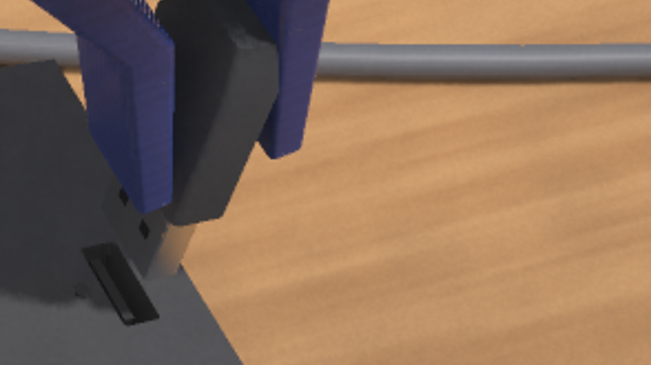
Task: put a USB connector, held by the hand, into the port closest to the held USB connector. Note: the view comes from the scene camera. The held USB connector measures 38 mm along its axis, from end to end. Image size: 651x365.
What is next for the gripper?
It's lined up and straight, so push it straight in.
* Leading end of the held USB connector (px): [137, 241]
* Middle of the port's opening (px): [119, 283]
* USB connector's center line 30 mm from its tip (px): [210, 61]
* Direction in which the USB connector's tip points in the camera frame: [-0.27, 0.73, 0.63]
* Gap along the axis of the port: 7.8 mm
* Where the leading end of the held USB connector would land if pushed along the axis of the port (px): [120, 283]
